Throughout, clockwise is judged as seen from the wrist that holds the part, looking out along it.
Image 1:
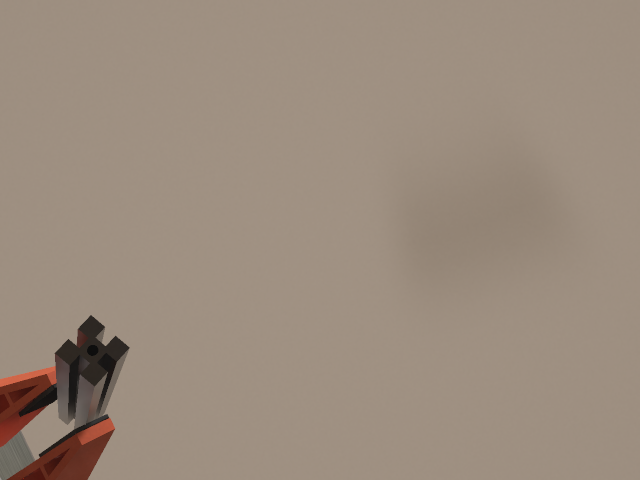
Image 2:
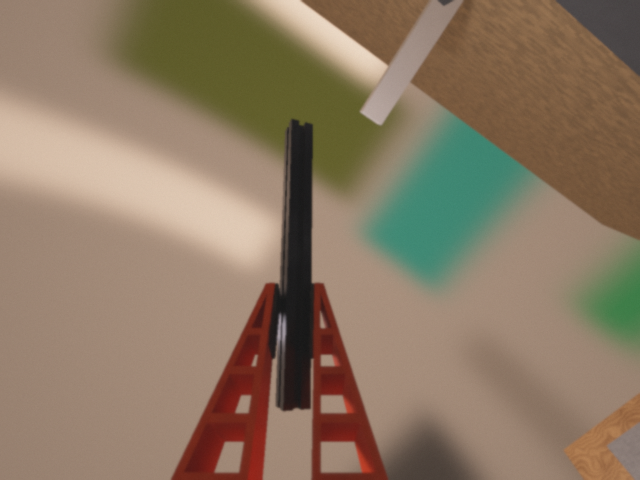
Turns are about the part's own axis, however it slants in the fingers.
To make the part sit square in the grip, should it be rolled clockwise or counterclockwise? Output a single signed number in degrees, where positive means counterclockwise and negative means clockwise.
22
